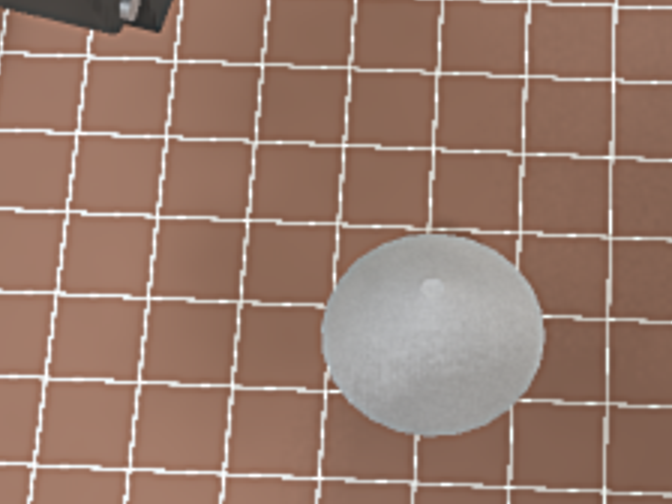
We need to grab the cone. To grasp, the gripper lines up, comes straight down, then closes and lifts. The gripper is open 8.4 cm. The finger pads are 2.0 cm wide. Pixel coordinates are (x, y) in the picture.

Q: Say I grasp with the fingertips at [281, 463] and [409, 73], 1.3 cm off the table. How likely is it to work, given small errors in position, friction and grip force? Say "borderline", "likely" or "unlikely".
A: unlikely
